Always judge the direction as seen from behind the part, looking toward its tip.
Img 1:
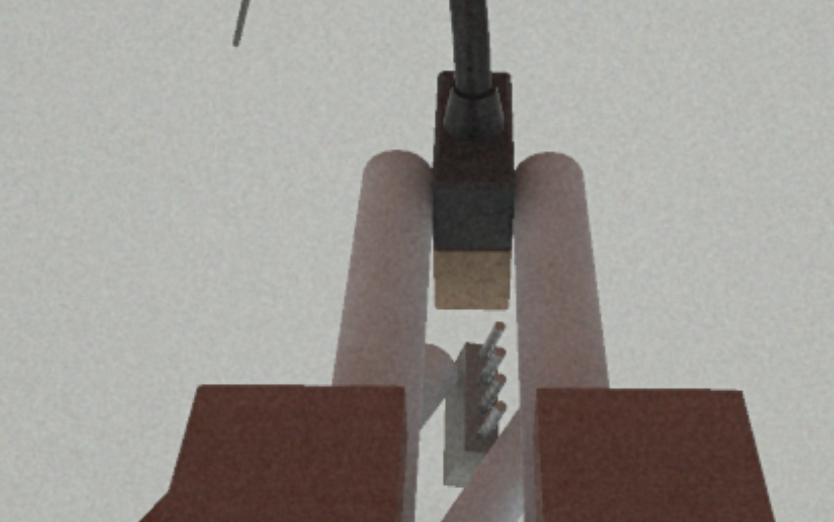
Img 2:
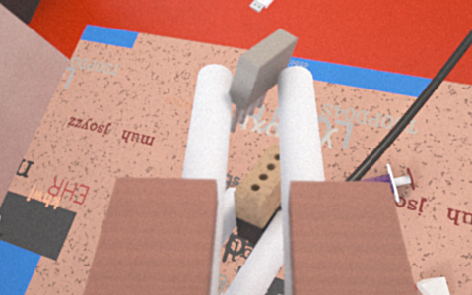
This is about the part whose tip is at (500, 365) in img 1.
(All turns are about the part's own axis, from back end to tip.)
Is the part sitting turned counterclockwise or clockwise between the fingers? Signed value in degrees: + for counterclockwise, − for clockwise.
-31
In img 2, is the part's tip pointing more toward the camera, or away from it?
Away
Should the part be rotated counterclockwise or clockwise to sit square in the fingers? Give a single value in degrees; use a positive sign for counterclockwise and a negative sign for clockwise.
31
